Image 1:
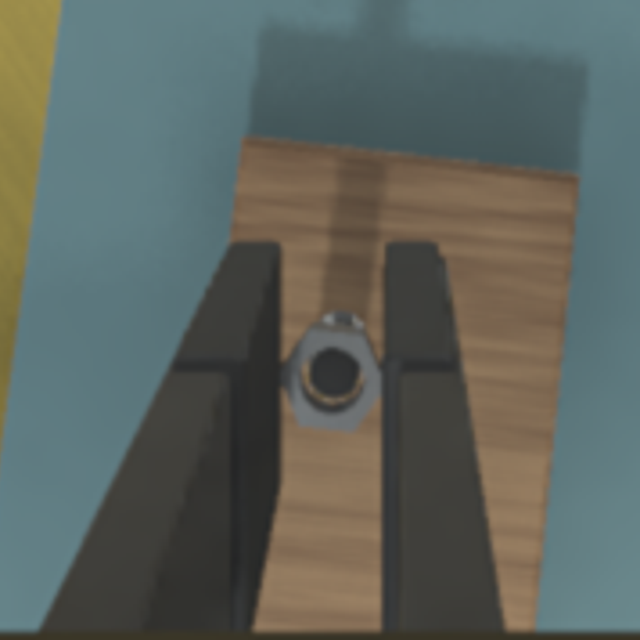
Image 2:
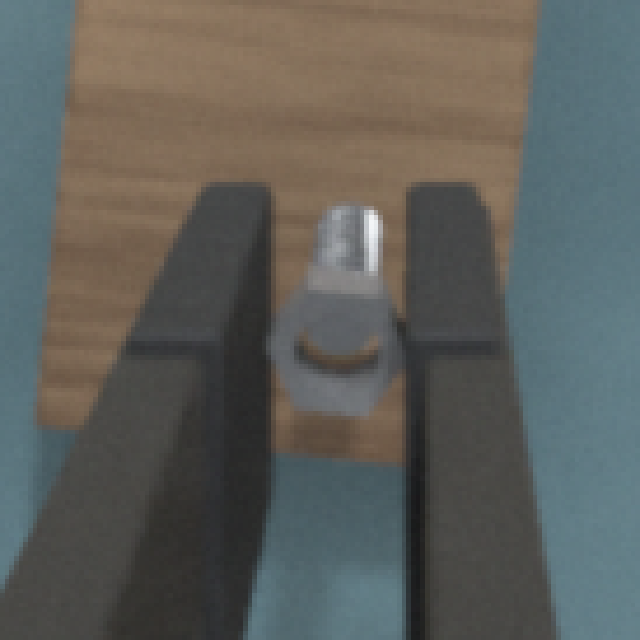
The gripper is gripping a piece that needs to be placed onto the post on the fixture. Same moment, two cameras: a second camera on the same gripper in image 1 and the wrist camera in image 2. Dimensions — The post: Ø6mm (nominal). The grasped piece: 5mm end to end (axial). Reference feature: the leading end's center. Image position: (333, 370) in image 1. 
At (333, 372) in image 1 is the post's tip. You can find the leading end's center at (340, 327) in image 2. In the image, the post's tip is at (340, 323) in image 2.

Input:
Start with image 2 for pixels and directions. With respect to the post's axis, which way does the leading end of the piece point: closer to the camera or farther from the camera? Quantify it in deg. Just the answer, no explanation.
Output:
0°
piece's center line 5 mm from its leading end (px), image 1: (332, 380)
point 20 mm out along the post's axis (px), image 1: (325, 419)
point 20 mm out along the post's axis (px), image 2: (328, 435)
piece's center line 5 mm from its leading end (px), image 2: (337, 352)
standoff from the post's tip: 0.2 mm
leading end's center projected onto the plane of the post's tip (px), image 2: (340, 326)
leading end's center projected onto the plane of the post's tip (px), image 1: (333, 369)
